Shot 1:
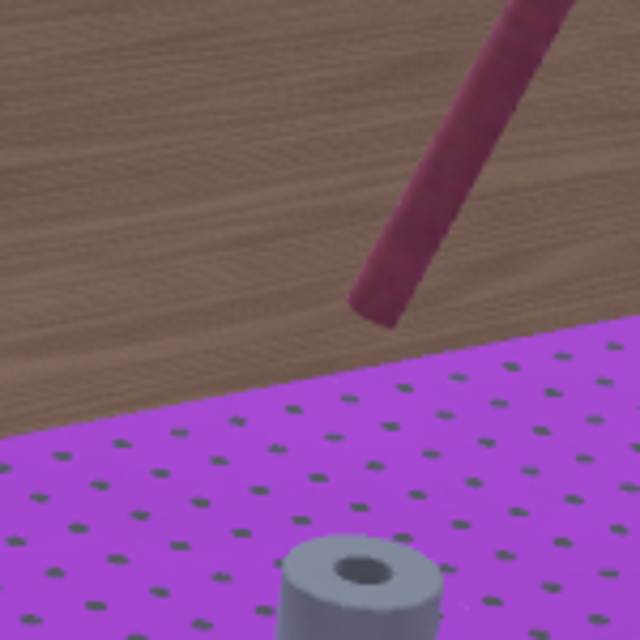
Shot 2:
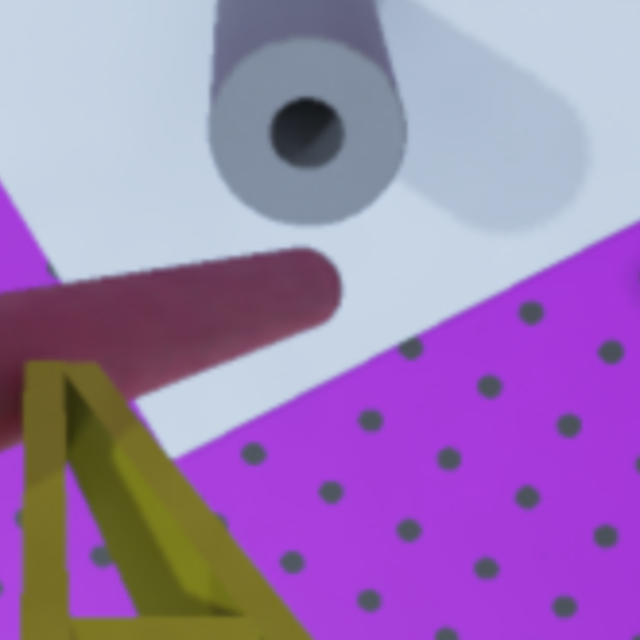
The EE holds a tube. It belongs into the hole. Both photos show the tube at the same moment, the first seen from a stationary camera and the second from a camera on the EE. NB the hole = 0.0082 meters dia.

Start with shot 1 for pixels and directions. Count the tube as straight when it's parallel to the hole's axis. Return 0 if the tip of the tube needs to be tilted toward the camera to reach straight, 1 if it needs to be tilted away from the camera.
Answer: 1

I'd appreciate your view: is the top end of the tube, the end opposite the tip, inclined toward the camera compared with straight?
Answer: No

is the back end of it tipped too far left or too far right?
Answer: right

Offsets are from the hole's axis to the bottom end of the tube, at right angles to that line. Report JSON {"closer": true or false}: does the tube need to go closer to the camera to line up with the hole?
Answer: {"closer": true}
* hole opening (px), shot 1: [363, 570]
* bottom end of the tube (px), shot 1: [371, 311]
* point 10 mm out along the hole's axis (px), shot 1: [371, 503]
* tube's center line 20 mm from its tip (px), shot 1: [440, 184]
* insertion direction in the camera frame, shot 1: [-0.08, 0.94, 0.32]
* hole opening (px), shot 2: [306, 133]
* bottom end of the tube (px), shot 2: [302, 288]
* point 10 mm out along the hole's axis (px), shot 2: [309, 161]
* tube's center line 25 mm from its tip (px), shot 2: [250, 302]
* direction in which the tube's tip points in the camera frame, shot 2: [0.29, 0.15, 0.94]
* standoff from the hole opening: 36 mm
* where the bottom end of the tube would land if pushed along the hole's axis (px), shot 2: [293, 167]
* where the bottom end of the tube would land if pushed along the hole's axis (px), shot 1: [343, 558]
